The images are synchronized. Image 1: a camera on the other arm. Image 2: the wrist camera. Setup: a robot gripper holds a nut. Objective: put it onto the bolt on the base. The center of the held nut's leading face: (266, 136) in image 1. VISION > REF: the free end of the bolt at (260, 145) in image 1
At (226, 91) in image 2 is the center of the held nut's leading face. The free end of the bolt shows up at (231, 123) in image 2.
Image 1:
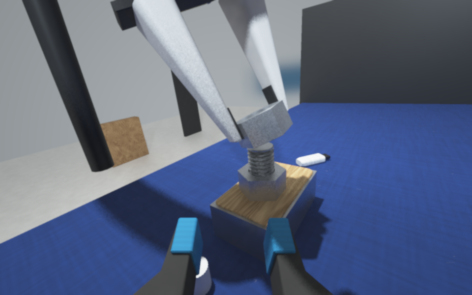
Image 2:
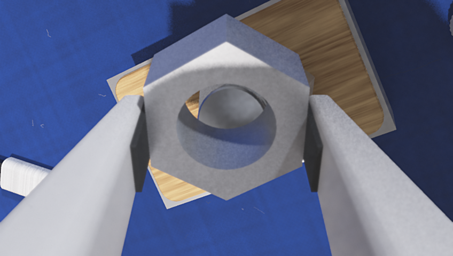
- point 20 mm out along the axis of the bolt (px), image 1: (259, 123)
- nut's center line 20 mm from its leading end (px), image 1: (255, 113)
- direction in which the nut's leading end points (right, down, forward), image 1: [0.46, 0.86, 0.20]
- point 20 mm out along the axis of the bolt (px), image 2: (211, 139)
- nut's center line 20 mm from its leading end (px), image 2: (226, 128)
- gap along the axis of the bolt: 12 mm
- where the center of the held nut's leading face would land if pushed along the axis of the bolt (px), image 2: (237, 85)
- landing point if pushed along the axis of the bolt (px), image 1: (267, 149)

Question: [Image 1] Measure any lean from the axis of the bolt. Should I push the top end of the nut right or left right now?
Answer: Right

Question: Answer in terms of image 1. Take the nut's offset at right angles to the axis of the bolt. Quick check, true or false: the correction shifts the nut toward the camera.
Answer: False

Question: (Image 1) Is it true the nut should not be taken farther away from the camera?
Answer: No

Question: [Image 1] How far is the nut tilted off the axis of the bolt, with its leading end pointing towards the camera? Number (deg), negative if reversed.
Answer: +5

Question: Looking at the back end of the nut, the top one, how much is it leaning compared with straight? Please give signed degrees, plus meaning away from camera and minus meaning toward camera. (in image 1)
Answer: +5°
